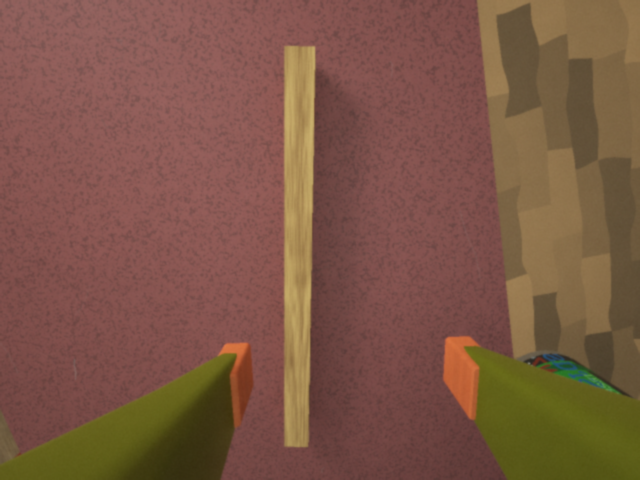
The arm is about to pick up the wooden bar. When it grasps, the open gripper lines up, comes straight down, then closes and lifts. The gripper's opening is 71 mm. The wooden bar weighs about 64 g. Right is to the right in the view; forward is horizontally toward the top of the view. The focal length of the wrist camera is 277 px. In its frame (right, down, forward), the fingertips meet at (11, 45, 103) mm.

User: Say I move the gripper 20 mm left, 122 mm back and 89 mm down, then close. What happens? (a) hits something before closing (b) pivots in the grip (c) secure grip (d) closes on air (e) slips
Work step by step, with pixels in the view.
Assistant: Open fingertips: (259, 439) and (352, 436)
Their height above the table: 14 mm
Way in: clear.
The fingers overlap it by 9 mm from their tips.
Width at the pads: 17 mm
Once gripped, the pads press on it head-on.
Weight: about 64 g
Center of mass: (299, 266), 131 mm horizontally from the middle of where it's gripped
The pads can hold that.
Answer: c
